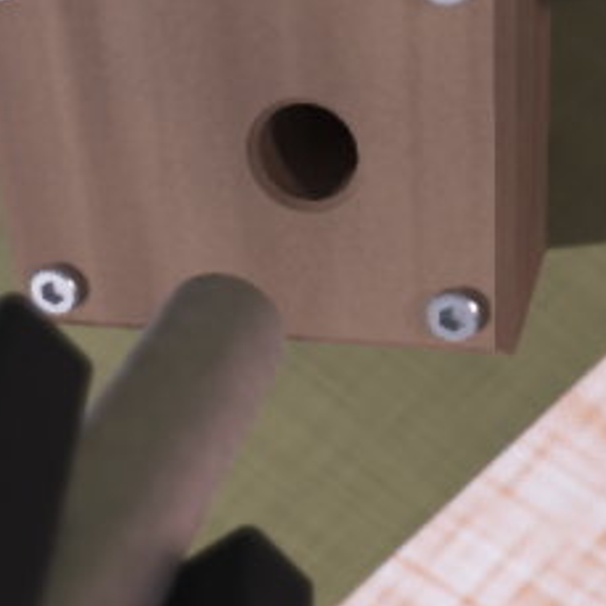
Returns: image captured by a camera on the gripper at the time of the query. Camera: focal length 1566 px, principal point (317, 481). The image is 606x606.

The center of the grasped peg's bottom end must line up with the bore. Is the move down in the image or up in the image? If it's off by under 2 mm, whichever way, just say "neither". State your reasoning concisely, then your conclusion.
Tip at (226, 327), bore at (305, 156)
Gap along the axis ≈ 36.9 mm
Pushed straight in, it lands at (344, 133)
Its miss has a component of 26.6 px up in the image
Scale that way ≈ 10.13 px/mm
Offset = 26.6 / 10.13 = 2.6 mm
Answer: down

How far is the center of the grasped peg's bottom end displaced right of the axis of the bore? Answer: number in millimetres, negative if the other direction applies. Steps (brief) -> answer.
Tip at (226, 327), bore at (305, 156)
Gap along the axis ≈ 36.9 mm
Pushed straight in, it lands at (344, 133)
Its miss has a component of 39.7 px right
Scale that way ≈ 10.5 px/mm
Offset = 39.7 / 10.5 = 3.8 mm
Answer: 3.8

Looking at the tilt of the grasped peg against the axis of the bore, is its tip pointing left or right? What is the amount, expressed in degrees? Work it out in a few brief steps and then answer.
Tip at (226, 327)
30 mm back along its center line: (102, 536)
If it were straight, that would be at (74, 575)
The difference has a component of 31.7 px right
At about 16.5 px/mm, that's 31.7 / 16.5 = 1.9 mm
Its tail end leans asin(1.9 / 30) = 4° that way, so its tip points left
Answer: left, 4°

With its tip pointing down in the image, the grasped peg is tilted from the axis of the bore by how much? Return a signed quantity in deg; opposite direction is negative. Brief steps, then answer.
Tip at (226, 327)
30 mm back along its center line: (102, 536)
If it were straight, that would be at (74, 575)
The difference has a component of 42.5 px up in the image
At about 13.75 px/mm, that's 42.5 / 13.75 = 3.1 mm
Its tail end leans asin(3.1 / 30) = 6° that way, so its tip points down in the image
Answer: 6
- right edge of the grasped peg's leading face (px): (271, 332)
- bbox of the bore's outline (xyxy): [255, 106, 355, 204]
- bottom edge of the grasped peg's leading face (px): (226, 369)
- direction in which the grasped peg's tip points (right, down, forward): [0.19, -0.48, 0.86]
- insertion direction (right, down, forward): [0.25, -0.56, 0.79]
